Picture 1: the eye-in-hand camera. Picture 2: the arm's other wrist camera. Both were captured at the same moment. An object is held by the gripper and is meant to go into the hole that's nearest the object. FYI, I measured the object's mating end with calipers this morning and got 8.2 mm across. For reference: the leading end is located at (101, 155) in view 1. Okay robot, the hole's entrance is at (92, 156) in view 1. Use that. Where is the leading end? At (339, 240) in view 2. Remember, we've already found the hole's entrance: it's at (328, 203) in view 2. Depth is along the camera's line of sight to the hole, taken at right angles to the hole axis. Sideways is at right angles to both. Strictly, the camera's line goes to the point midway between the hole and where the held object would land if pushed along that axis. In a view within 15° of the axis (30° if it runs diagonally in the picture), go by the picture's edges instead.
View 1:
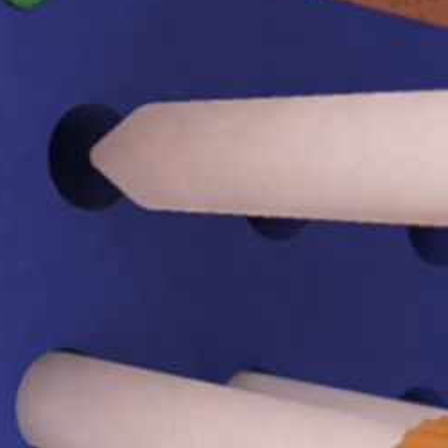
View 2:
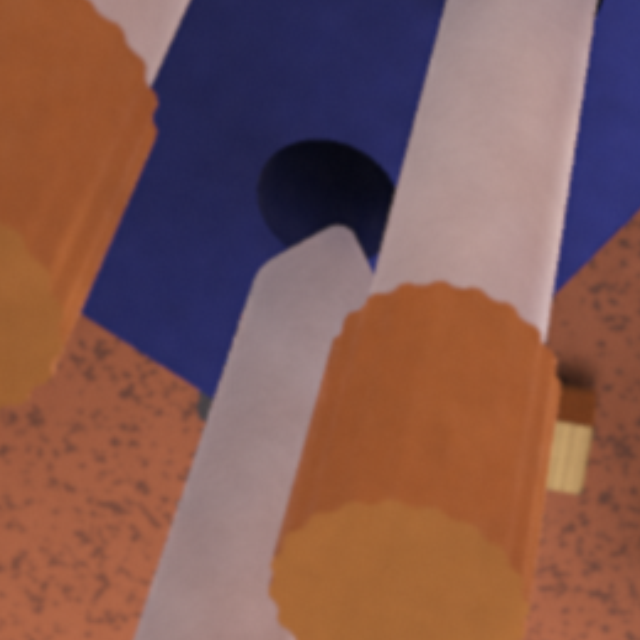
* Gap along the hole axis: 3 mm
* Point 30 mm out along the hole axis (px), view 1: (359, 158)

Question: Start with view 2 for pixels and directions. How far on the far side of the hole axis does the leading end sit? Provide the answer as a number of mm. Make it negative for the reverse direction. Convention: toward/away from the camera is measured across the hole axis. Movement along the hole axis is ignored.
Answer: 0

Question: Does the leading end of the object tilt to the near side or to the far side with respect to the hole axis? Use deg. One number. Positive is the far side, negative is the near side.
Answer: 0
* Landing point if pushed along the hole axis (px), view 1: (80, 155)
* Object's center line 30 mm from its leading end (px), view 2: (247, 556)

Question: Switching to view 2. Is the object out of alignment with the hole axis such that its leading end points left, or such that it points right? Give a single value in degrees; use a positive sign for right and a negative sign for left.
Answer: 0
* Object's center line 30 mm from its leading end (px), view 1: (379, 157)

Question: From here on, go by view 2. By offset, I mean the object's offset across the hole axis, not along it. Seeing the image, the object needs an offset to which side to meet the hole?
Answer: The left

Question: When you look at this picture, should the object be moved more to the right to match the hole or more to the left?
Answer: left
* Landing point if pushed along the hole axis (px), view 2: (346, 214)
